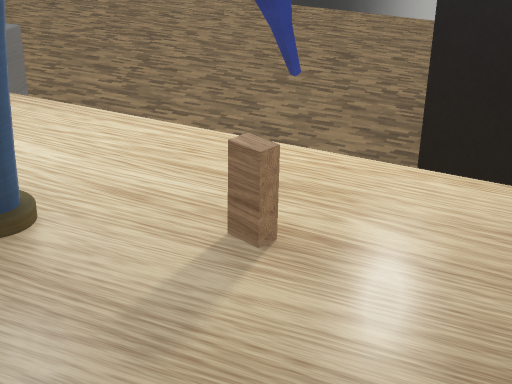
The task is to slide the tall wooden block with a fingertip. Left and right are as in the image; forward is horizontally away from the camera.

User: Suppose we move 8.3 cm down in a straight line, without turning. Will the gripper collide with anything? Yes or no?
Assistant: No
